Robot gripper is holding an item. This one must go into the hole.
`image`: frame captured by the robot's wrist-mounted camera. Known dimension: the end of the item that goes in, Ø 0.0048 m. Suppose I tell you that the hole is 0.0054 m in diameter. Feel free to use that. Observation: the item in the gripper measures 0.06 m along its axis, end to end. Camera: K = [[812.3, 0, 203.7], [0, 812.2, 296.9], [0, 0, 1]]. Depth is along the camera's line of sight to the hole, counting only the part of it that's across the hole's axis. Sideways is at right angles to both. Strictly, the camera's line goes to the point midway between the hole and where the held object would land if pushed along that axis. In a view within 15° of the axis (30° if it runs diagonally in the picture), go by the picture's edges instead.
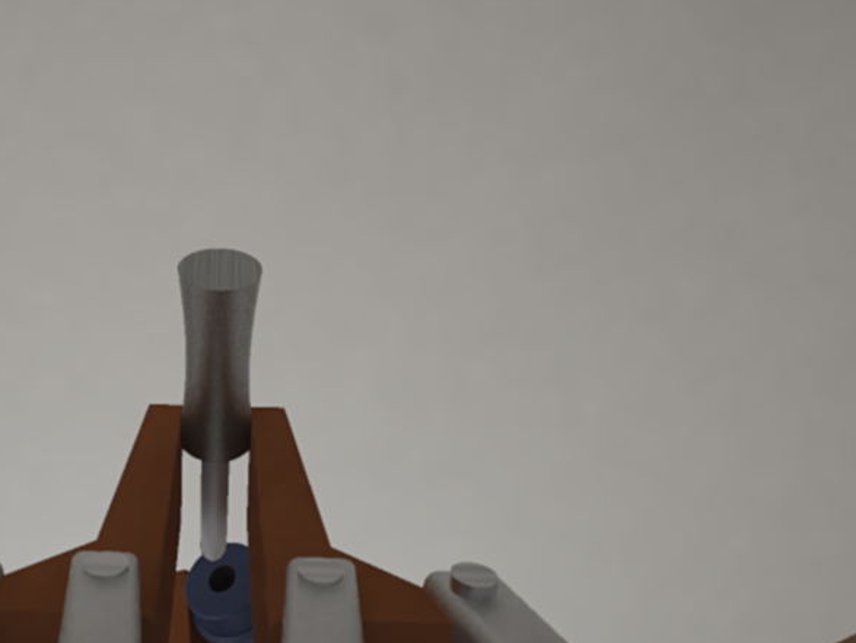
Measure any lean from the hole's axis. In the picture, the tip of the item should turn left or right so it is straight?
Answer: right
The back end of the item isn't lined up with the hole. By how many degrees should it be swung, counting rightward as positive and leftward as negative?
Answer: -24.6°
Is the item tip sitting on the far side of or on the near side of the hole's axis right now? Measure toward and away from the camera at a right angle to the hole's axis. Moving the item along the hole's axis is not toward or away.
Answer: Near side
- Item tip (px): (213, 557)
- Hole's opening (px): (222, 578)
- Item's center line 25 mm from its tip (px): (215, 453)
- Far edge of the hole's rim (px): (215, 569)
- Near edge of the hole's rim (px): (229, 588)
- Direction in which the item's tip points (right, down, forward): [-0.01, 0.85, 0.53]
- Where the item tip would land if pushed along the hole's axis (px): (232, 583)
